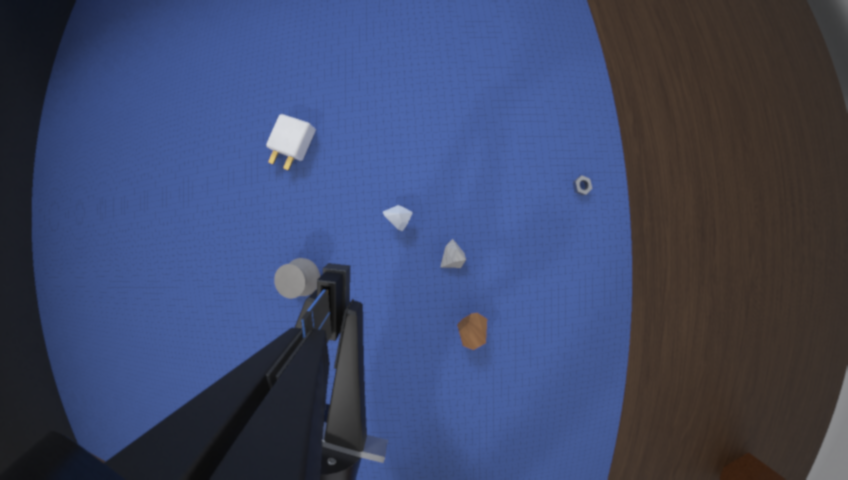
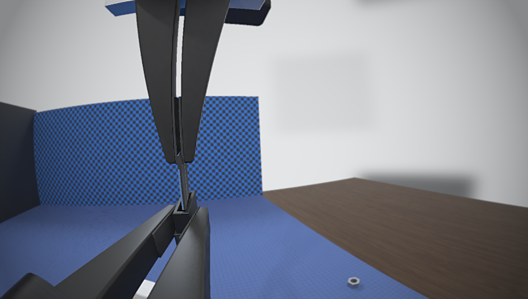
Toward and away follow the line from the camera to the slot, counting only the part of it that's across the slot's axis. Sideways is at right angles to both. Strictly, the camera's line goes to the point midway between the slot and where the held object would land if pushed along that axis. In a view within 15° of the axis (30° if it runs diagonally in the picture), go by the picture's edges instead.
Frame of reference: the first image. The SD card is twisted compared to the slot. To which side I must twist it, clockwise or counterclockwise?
Clockwise
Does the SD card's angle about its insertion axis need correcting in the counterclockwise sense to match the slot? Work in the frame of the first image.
No.
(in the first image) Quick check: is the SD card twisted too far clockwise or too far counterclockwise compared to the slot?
counterclockwise
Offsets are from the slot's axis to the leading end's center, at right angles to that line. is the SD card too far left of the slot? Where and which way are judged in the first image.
no
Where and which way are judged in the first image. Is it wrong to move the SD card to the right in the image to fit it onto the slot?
Yes
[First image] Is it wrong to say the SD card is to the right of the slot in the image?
No
